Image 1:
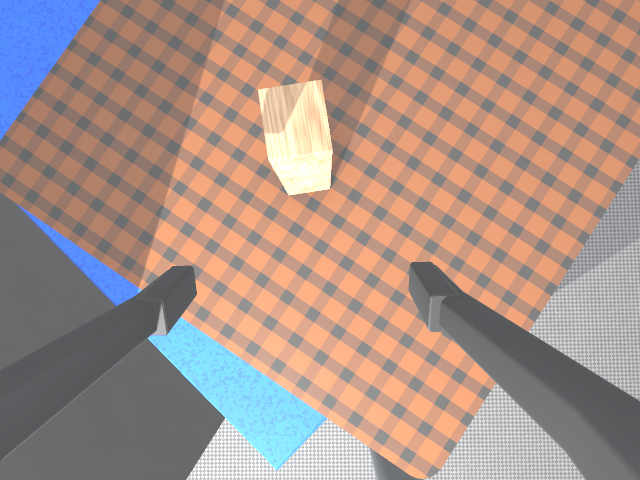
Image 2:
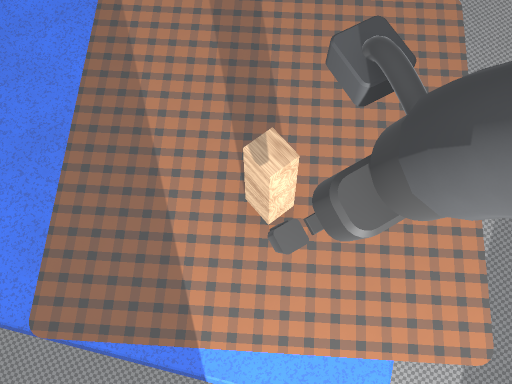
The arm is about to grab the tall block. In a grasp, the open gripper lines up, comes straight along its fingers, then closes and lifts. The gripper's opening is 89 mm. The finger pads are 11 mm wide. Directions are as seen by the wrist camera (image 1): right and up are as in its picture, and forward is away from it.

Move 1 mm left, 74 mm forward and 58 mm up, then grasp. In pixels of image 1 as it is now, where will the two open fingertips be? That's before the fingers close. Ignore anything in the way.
(234, 173) and (378, 170)

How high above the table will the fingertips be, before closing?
75 mm

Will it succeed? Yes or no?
Yes
